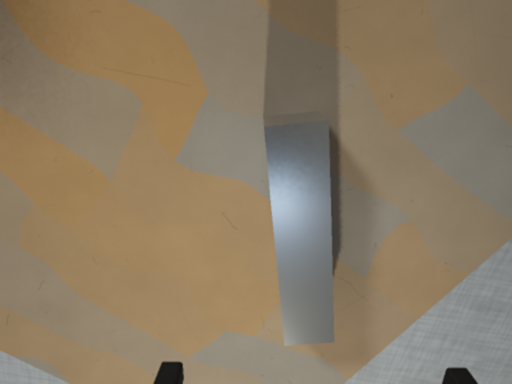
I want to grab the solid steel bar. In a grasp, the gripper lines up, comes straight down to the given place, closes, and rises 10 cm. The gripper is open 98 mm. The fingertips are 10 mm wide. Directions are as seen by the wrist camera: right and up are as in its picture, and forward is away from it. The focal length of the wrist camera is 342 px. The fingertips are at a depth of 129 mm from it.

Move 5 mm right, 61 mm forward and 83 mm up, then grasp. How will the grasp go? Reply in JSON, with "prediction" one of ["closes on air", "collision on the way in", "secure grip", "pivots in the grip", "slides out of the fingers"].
{"prediction": "pivots in the grip"}

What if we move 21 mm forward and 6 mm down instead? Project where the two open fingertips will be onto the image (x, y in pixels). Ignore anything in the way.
[193, 360] and [417, 365]

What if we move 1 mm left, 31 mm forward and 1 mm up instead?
[195, 334] and [405, 339]

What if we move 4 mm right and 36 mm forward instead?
[208, 332] and [411, 336]

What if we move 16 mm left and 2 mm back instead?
[140, 373] and [404, 379]

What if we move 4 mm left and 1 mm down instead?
[174, 373] and [434, 378]
